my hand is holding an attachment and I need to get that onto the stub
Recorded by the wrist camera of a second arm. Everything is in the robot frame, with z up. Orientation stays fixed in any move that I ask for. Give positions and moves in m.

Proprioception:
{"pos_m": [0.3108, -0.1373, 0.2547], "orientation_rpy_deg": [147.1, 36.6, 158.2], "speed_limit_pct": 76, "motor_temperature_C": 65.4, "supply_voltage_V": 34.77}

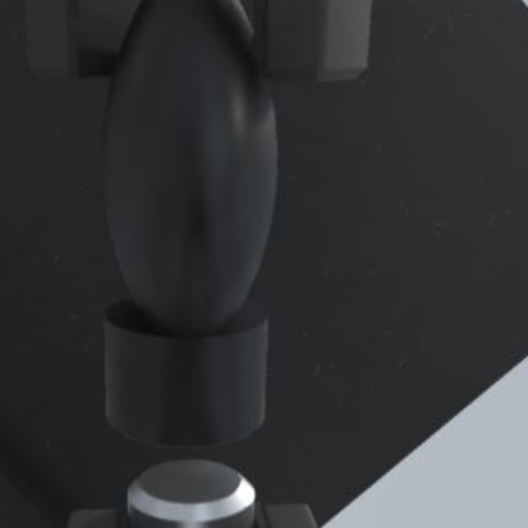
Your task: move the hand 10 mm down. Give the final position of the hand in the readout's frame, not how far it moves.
[0.3108, -0.1373, 0.2447]
